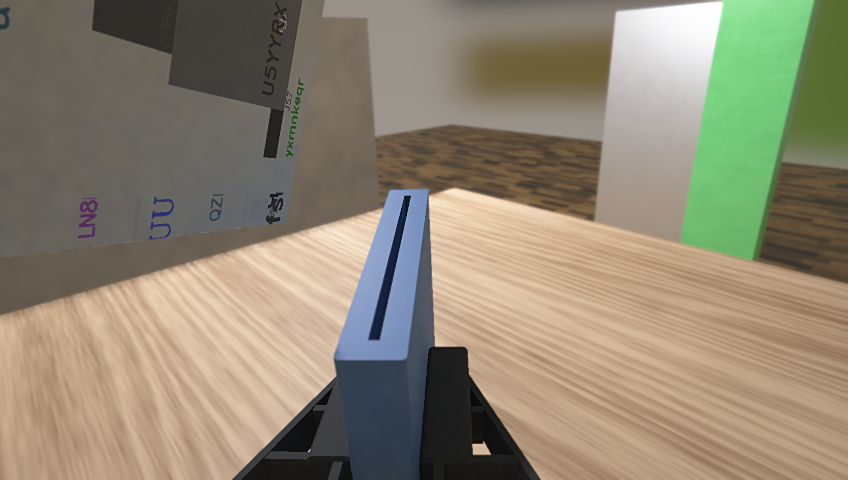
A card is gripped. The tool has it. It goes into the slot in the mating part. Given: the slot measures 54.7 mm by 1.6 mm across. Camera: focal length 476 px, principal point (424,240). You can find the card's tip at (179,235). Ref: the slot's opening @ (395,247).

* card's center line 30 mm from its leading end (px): (205,41)
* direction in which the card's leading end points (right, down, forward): [-0.23, 0.95, 0.20]
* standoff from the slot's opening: 8.9 mm
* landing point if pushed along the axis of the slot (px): (194,283)
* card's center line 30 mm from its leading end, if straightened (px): (118,30)
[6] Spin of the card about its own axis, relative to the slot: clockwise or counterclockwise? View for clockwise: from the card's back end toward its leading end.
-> clockwise
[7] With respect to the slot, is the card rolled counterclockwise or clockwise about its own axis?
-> clockwise
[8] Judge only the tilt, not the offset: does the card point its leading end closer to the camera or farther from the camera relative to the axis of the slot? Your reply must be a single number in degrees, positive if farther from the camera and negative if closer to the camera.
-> -9
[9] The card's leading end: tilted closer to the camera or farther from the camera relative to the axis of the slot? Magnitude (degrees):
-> closer, 9 degrees
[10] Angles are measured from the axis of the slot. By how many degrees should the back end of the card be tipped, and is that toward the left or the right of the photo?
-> 19°, toward the left.
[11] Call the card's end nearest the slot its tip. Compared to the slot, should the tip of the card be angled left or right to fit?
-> Right.
